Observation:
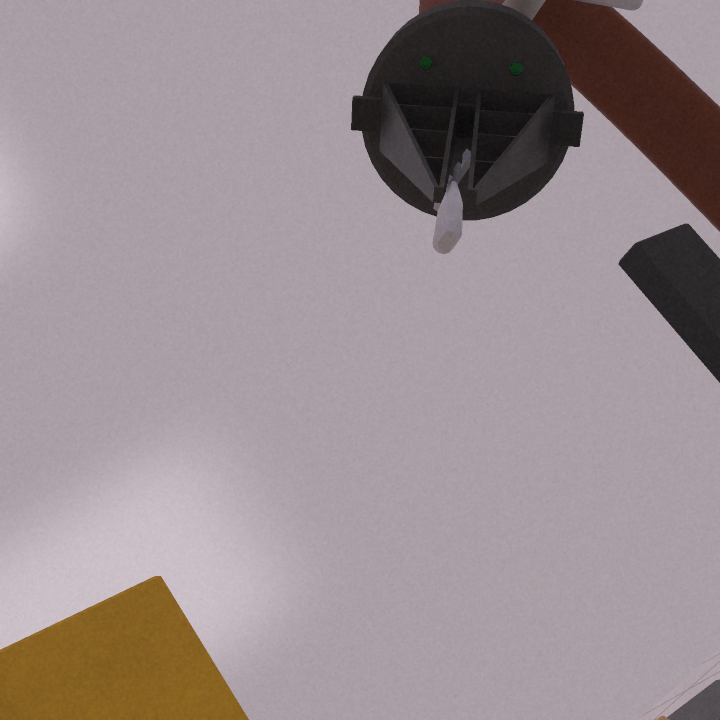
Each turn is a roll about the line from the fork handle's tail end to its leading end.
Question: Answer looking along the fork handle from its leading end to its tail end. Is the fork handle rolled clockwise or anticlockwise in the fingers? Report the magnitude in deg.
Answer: 29.7° clockwise
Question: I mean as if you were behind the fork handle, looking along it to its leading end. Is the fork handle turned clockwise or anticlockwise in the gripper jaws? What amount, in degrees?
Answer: 29.7° anticlockwise
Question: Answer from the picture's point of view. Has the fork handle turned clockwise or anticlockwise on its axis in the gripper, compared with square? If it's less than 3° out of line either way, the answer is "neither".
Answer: clockwise
